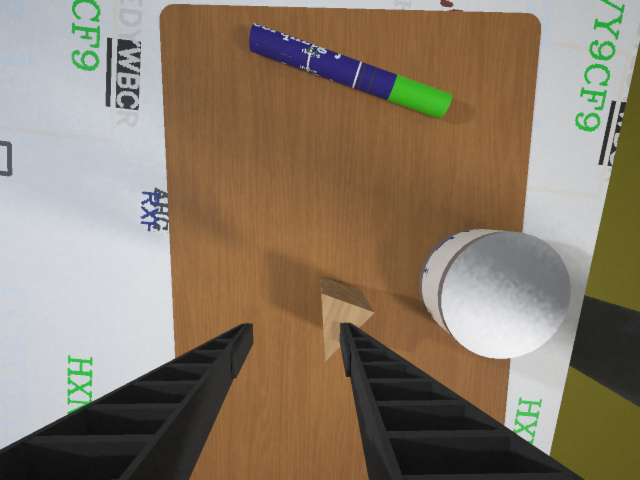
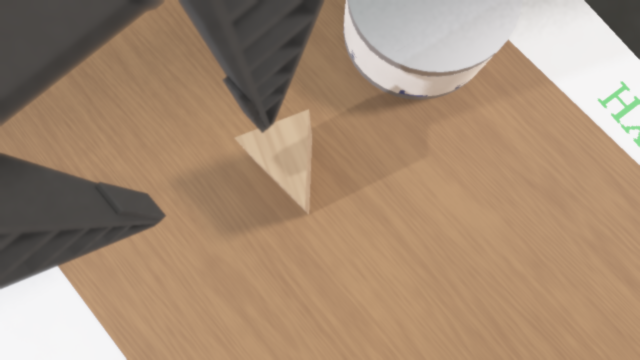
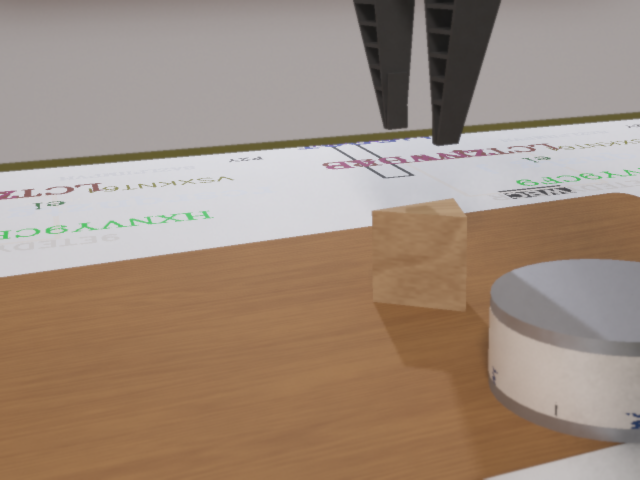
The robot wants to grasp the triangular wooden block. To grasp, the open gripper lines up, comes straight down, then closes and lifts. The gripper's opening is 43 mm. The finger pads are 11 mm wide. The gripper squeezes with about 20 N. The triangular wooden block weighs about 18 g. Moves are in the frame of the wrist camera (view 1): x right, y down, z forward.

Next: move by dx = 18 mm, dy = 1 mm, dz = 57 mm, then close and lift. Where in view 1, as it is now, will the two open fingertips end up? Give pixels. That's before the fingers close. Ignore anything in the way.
[298, 305] and [357, 304]

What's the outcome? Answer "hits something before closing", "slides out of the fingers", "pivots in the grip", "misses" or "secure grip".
hits something before closing
